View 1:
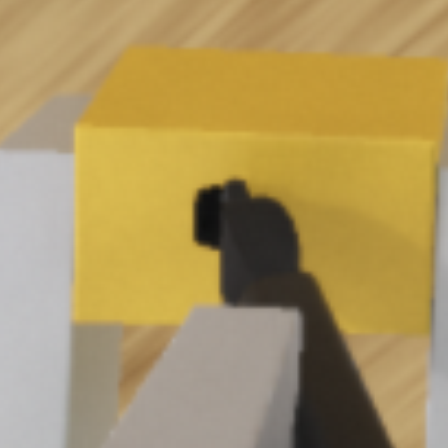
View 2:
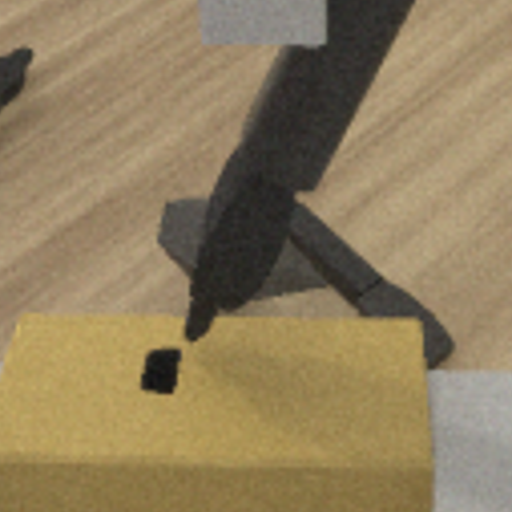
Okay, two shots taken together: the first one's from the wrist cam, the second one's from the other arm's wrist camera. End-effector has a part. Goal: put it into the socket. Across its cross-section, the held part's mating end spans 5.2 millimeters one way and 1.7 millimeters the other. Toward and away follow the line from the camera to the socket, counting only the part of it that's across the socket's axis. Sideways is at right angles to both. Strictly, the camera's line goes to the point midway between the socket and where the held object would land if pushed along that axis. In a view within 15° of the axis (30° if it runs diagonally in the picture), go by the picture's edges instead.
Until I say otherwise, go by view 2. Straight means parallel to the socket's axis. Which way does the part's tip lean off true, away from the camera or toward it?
Away
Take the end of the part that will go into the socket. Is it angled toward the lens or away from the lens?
Away from the lens
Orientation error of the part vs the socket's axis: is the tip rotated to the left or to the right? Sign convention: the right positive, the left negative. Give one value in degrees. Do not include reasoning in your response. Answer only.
-22
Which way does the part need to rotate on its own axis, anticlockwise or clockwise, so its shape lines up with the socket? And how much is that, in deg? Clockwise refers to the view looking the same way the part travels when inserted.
anticlockwise, 1°
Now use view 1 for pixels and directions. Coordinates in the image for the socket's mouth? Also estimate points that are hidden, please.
[209, 217]
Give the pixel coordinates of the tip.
[228, 193]
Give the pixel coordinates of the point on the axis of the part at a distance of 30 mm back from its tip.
[322, 419]
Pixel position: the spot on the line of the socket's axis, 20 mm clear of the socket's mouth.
[160, 331]
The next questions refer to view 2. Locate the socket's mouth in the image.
[161, 370]
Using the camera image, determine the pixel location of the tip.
[190, 328]
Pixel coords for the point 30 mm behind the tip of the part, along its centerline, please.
[349, 18]
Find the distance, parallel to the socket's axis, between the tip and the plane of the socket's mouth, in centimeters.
0.16 cm
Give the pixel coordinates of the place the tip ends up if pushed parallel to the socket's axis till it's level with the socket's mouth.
[190, 347]
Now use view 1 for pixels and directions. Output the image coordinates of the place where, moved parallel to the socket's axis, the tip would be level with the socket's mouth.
[231, 185]
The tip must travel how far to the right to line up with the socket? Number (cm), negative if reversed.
-0.07
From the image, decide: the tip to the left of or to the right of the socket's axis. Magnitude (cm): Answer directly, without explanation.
right, 0.07 cm
